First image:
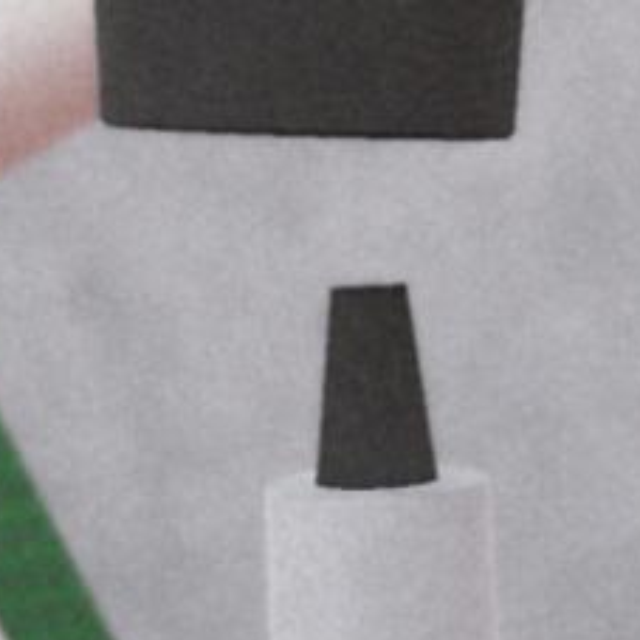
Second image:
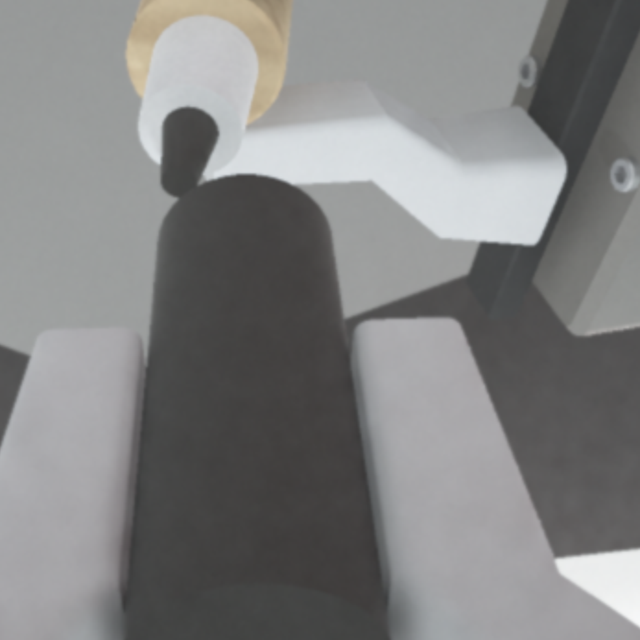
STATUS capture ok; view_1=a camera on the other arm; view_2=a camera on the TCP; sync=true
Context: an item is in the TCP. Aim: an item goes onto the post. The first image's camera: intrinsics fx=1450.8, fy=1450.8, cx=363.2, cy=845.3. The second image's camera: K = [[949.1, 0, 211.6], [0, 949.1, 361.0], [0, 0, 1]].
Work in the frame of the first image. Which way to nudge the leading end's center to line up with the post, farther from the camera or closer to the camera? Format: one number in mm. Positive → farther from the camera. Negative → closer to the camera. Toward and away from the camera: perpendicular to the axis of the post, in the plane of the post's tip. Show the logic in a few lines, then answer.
The first image: leading end at (309, 132), post at (368, 284)
The second image: leading end at (244, 247), post at (178, 183)
Let g be the gap along the axis, d the offset away from the first image's camera, and s the offset to the right in the first image
s ≈ -2.4 mm
In the first image it looks 6.1 mm out along the axis: 1.0 g + 0.01 d = 6.1
In the second image it looks 7.8 mm across the axis (right is positive): -0.99 d - 0.15 s = 7.8
Solving: g = 6.2 mm, d = -7.5 mm
=> 7.5
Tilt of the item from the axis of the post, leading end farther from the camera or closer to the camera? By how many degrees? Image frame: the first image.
Farther, 6 degrees
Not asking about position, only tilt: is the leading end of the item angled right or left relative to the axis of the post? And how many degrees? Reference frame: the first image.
Left, 4 degrees
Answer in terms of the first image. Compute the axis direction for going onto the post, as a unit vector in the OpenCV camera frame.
[0.05, 0.93, 0.37]
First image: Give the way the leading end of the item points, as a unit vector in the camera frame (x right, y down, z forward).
[-0.03, 0.89, 0.46]
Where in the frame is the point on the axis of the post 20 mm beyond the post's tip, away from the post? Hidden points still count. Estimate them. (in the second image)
(149, 317)
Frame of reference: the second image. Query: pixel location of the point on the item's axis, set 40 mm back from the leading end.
(254, 588)
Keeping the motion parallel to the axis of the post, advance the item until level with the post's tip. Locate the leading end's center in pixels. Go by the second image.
(249, 209)
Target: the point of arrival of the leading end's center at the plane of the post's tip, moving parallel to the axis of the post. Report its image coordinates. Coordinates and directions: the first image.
(317, 289)
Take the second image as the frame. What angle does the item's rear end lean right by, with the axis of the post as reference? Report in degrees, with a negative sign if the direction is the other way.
5
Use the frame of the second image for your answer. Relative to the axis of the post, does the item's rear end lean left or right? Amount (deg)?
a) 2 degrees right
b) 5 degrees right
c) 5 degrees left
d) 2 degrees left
b
